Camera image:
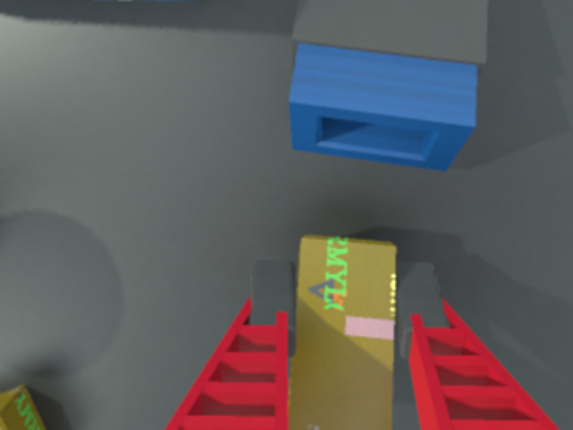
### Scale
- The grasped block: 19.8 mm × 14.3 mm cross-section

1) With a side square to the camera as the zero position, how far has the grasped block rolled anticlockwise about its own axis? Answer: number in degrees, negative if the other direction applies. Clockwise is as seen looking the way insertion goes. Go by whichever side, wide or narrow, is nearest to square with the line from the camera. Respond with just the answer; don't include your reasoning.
-5
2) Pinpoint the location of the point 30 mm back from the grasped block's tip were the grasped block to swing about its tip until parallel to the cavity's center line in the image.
(328, 391)
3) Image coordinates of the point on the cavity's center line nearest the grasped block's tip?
(364, 227)
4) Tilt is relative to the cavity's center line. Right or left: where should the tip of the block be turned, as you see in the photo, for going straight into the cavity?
right
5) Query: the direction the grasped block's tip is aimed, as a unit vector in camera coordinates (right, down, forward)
[0.09, -0.92, 0.38]
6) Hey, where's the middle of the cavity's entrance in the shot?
(373, 139)
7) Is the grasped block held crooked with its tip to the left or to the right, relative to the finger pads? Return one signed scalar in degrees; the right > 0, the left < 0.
4
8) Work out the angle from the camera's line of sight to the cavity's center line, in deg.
71°
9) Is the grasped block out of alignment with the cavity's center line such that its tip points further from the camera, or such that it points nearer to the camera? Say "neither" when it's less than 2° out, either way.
nearer
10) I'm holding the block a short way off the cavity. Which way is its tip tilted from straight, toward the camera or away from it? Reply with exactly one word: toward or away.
toward
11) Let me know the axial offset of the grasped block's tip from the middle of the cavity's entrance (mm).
18 mm
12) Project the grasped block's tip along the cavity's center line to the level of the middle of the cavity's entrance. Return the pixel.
(355, 161)
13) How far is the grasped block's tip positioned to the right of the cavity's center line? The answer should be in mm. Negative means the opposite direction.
-4
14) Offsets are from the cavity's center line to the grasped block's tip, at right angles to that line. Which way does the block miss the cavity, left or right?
left
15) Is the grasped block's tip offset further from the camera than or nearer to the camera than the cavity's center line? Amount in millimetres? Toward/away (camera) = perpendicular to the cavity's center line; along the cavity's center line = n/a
further, 17 mm
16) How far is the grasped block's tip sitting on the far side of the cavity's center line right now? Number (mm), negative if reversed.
17
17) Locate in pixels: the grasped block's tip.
(345, 242)
